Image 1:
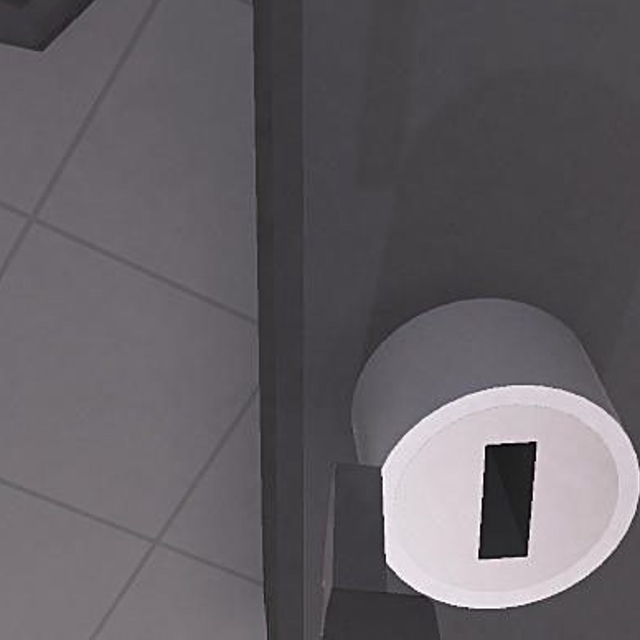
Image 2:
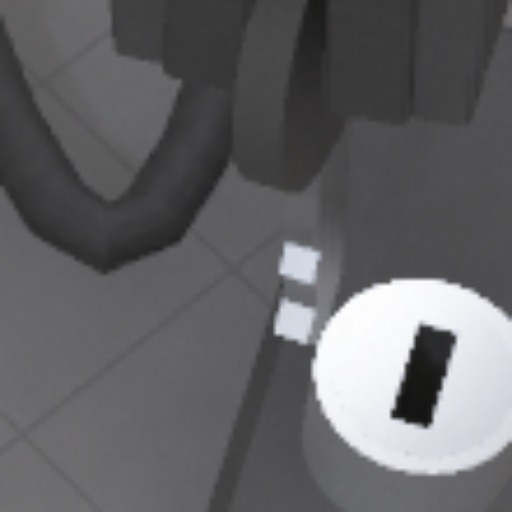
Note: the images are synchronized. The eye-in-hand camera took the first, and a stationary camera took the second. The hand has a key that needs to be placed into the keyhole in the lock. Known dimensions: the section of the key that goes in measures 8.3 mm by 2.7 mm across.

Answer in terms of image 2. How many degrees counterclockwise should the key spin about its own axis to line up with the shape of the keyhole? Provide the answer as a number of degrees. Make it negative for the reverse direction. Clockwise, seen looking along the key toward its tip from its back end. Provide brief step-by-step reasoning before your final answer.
Across its tip, its midline runs from (290, 322) to (322, 332)
Matched to the keyhole, that would run from (289, 323) to (323, 330)
So it's rolled about 6° clockwise
Final answer: 6

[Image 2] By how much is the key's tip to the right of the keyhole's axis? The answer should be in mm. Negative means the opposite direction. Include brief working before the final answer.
Tip at (306, 327), keyhole at (424, 375)
Gap along the axis ≈ 0.5 mm
Pushed straight in, it lands at (305, 330)
Its miss has a component of 125.5 px left
Scale that way ≈ 12.88 px/mm
Offset = 125.5 / 12.88 = 9.7 mm
Final answer: -9.7

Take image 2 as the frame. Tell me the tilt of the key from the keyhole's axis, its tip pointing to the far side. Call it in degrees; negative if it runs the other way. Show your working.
If it were straight, the key would be seen about 29° from end-on
It's seen about 40° from end-on
Its back end leans 40 - 29 = 11° to the far side, so its tip points to the near side
Final answer: -11

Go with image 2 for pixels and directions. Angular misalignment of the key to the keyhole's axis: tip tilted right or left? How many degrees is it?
right, 6°
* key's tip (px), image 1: (351, 504)
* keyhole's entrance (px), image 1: (506, 501)
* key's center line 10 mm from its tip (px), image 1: (351, 593)
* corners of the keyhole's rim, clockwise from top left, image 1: (485, 444), (537, 440), (527, 556), (477, 559)
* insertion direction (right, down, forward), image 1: [-0.12, -0.43, 0.90]
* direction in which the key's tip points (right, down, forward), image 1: [-0.01, -0.26, 0.96]
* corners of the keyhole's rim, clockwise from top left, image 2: (418, 322), (458, 333), (429, 429), (389, 417)
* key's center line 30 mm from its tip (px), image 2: (318, 62)
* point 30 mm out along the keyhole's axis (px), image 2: (473, 181)
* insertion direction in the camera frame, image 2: [-0.06, 0.44, 0.90]
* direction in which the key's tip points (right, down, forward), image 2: [0.00, 0.61, 0.79]
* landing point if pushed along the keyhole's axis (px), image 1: (350, 499)
